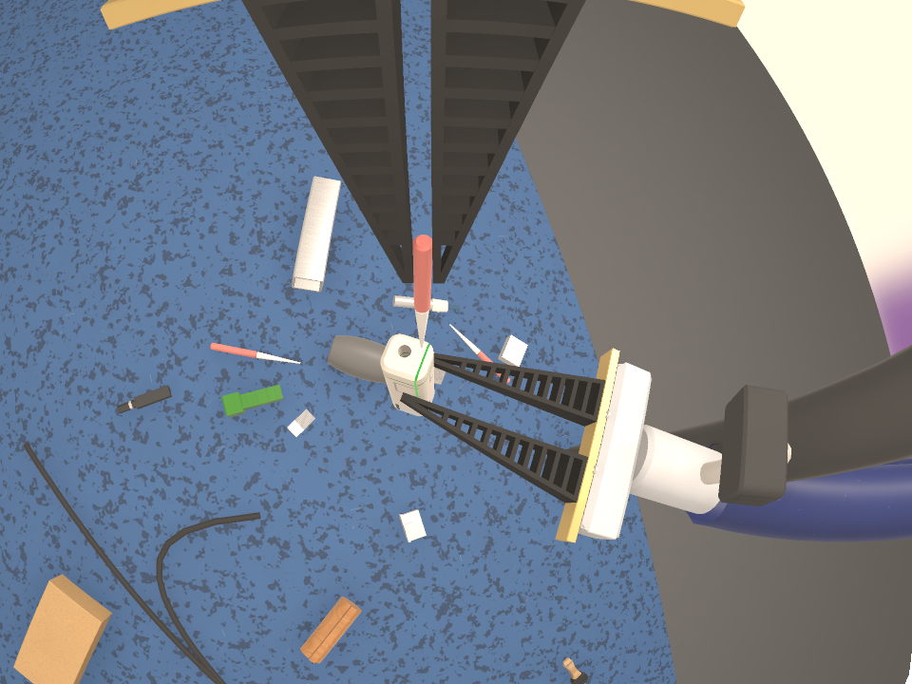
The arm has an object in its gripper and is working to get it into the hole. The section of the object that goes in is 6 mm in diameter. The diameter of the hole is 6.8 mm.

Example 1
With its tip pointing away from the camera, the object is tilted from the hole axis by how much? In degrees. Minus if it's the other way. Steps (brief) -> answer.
Tip at (421, 346)
50 mm back along its center line: (422, 297)
If it were straight, that would be at (417, 295)
The difference has a component of 2.3 px nearer to the camera
At about 2.28 px/mm, that's 2.3 / 2.28 = 1.0 mm
Its back end leans asin(1.0 / 50) = 1° that way, so its tip points further from the camera
So: 1
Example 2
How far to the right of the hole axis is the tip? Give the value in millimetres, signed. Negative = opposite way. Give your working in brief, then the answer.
Tip at (421, 346), hole at (404, 351)
Gap along the axis ≈ 7.1 mm
Pushed straight in, it lands at (422, 352)
Its miss has a component of 17.4 px to the right
Scale that way ≈ 2.02 px/mm
Offset = 17.4 / 2.02 = 8.6 mm
So: 8.6
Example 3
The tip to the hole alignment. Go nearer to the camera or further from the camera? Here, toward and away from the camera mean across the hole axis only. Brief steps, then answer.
Tip at (421, 346), hole at (404, 351)
Gap along the axis ≈ 7.1 mm
Pushed straight in, it lands at (422, 352)
Its miss has a component of 3.1 px nearer to the camera
Scale that way ≈ 1.87 px/mm
Offset = 3.1 / 1.87 = 1.7 mm
So: further
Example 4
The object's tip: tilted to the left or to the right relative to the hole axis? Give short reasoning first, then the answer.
Tip at (421, 346)
50 mm back along its center line: (422, 297)
If it were straight, that would be at (417, 295)
The difference has a component of 4.1 px to the right
At about 2.6 px/mm, that's 4.1 / 2.6 = 1.6 mm
Its back end leans asin(1.6 / 50) = 2° that way, so its tip points to the left
So: left
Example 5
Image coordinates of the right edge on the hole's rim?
(411, 350)
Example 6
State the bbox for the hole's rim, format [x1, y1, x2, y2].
[397, 344, 411, 357]
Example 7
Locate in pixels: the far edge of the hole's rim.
(403, 345)
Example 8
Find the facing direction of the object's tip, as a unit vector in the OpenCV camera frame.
[-0.07, 0.38, 0.92]
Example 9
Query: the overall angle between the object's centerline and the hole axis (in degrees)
2
